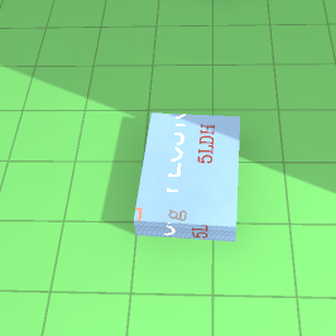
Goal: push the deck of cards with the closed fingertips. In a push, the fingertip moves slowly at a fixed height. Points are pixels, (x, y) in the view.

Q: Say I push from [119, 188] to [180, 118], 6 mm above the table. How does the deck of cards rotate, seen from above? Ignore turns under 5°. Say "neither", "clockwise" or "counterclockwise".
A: clockwise
